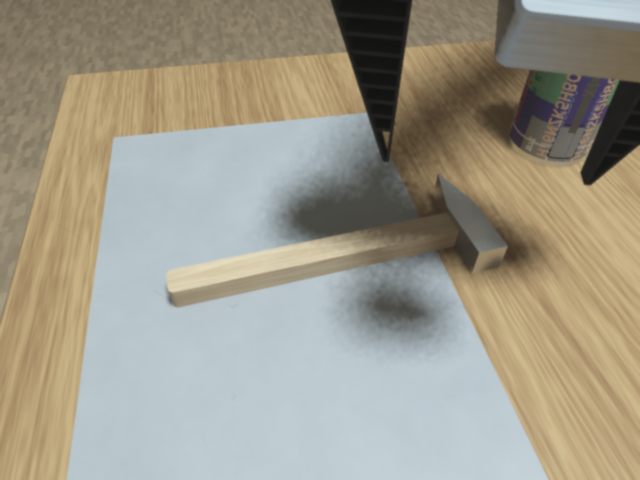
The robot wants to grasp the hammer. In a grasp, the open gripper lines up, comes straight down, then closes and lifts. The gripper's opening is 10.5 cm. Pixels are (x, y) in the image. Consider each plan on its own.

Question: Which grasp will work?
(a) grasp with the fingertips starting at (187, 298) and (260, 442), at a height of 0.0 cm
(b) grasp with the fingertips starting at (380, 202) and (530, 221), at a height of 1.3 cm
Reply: (b)

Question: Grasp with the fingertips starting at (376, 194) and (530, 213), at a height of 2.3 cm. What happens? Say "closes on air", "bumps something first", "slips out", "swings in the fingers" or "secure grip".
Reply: closes on air

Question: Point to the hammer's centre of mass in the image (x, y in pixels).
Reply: (446, 230)

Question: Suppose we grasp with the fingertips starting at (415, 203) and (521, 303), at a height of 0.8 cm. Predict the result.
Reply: It's held firmly, and lifts cleanly.

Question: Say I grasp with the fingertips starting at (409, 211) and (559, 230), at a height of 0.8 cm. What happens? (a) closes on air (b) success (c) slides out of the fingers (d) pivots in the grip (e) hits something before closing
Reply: b

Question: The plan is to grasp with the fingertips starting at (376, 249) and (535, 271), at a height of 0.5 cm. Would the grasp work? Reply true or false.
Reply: false

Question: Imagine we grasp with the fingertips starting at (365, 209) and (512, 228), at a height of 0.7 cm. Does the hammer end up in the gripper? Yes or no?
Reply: Yes

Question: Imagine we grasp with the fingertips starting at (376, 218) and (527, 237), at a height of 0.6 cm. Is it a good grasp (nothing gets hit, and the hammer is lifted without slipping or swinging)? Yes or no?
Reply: Yes

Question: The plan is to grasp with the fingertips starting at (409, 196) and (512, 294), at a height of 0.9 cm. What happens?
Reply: It's held firmly, and lifts cleanly.
